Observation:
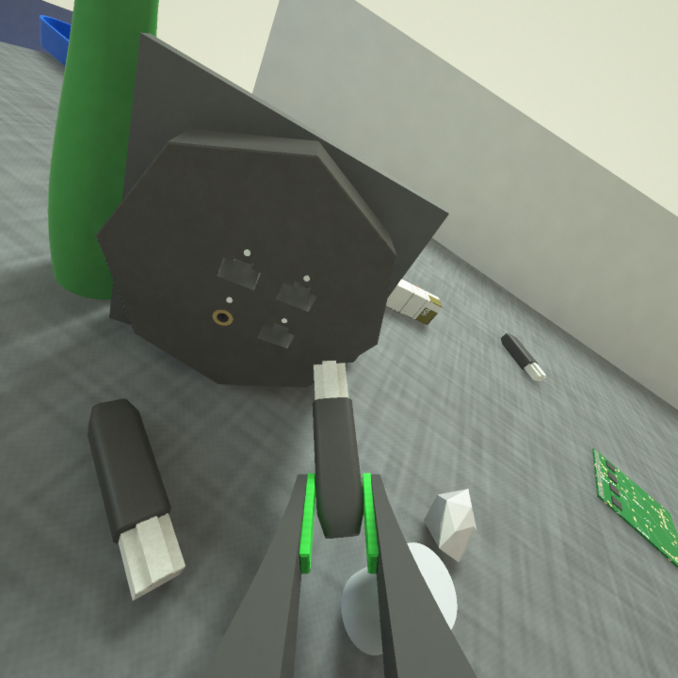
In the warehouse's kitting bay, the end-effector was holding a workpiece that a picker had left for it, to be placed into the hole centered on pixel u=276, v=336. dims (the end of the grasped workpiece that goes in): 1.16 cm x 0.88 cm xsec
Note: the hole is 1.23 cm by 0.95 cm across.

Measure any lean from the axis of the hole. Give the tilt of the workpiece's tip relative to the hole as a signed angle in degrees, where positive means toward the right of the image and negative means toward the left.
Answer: -4.6°
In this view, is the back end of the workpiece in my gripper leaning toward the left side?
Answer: No
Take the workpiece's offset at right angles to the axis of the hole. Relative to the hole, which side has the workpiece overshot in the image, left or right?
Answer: Right
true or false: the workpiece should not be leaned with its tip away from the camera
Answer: false
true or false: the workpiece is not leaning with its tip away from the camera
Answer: true
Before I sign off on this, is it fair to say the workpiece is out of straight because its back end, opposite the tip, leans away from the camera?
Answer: Yes
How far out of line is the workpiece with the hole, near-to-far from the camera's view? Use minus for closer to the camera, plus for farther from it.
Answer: +6.6 mm
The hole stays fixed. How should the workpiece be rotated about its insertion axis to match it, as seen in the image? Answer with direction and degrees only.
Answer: clockwise 27.6 degrees
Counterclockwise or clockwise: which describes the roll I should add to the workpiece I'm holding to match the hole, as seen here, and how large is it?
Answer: Clockwise, 27.6°.
